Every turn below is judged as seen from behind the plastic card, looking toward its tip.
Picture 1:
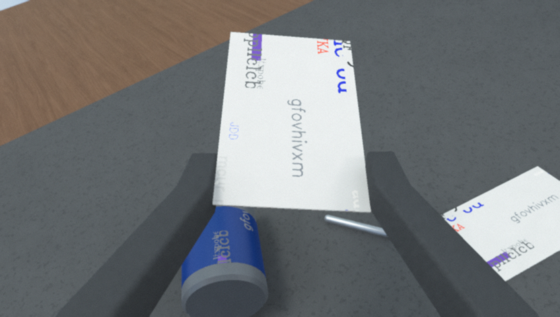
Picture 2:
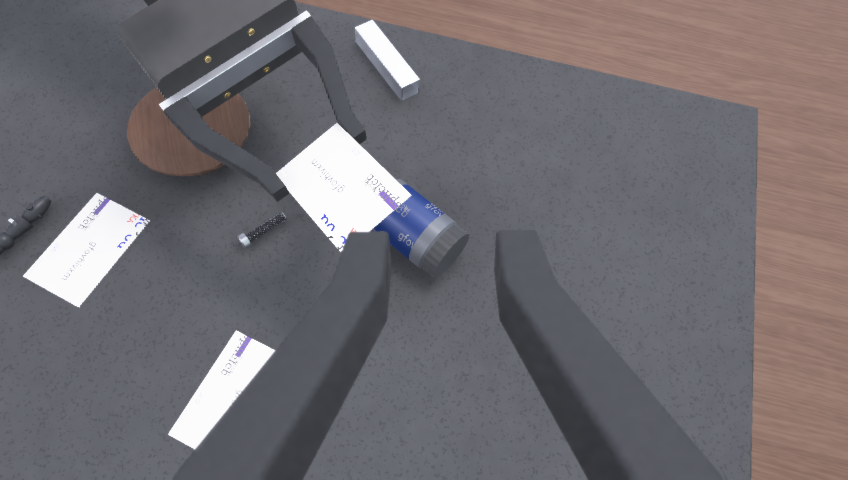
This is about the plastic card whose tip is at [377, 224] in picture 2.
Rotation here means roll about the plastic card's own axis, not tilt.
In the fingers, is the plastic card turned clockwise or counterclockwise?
Clockwise
